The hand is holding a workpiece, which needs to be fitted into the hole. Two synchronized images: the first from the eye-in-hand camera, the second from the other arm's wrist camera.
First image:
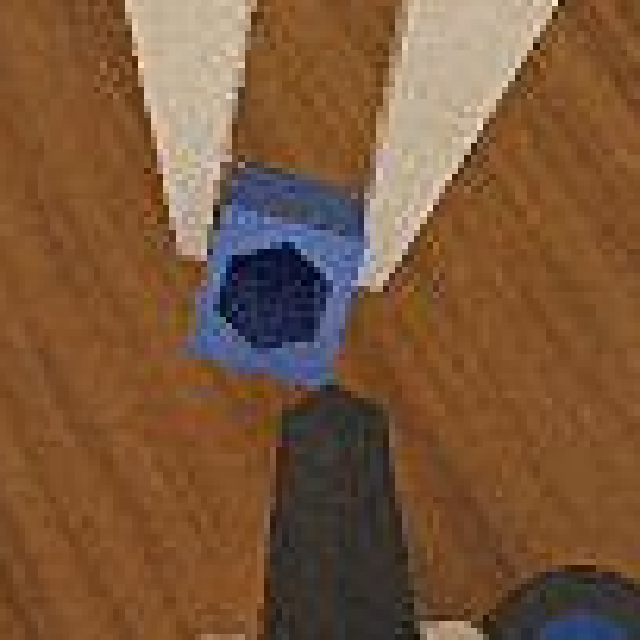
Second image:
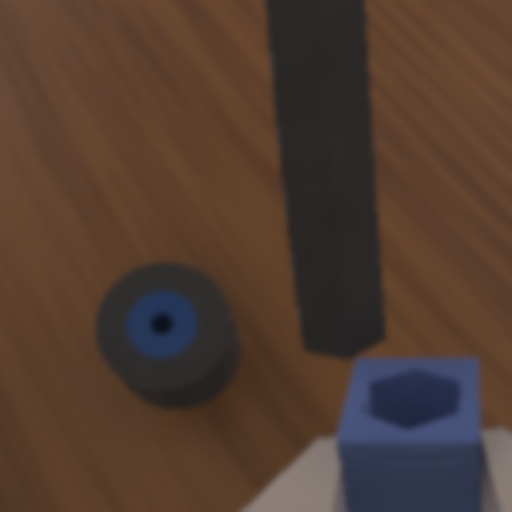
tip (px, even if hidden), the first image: (333, 436)
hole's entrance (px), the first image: (273, 297)
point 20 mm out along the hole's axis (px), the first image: (267, 344)
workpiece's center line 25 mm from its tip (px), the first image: (335, 496)
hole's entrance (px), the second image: (412, 397)
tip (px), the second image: (342, 335)
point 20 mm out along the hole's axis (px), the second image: (404, 287)
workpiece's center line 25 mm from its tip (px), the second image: (330, 212)
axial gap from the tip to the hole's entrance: 0.8 mm
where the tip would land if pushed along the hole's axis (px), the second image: (342, 338)
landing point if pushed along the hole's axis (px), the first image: (333, 433)
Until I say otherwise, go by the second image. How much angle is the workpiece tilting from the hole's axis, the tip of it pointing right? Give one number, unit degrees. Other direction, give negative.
0
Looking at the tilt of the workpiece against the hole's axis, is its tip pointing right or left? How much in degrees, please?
0°
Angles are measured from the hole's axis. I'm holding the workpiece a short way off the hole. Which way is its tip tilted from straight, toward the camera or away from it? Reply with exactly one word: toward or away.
away
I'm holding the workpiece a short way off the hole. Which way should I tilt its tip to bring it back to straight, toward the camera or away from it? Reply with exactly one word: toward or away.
toward
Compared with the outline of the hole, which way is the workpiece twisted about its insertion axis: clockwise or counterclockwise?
It's twisted counterclockwise.
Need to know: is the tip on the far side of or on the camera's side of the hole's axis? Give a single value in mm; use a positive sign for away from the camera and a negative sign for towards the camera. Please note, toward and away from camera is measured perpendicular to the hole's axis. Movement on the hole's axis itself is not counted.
19.8
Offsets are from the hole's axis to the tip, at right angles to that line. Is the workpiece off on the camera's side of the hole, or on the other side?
the other side
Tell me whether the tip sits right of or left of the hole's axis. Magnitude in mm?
10.5 mm left
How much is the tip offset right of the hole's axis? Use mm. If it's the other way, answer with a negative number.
-10.5
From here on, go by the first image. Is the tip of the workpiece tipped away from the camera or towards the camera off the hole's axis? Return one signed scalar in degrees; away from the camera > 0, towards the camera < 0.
5
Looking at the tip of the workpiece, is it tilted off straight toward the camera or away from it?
Away
